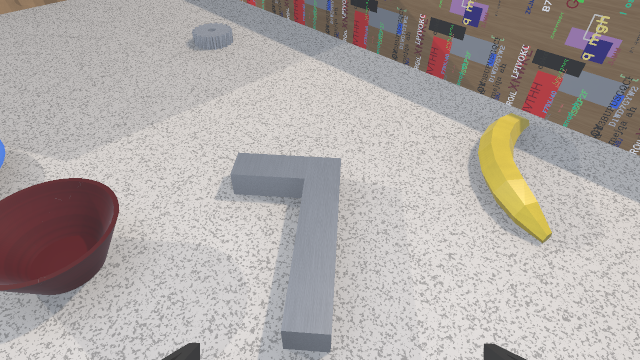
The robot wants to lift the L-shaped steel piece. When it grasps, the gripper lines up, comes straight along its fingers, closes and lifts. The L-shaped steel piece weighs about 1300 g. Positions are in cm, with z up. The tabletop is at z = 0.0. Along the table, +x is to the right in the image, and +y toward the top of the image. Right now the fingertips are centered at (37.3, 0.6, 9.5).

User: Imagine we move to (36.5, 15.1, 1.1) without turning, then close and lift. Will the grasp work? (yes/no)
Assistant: yes

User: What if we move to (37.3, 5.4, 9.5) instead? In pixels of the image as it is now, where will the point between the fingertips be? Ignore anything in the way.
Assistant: (336, 250)

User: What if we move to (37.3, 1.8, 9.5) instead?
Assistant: (341, 324)

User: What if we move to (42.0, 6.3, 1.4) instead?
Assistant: (405, 318)
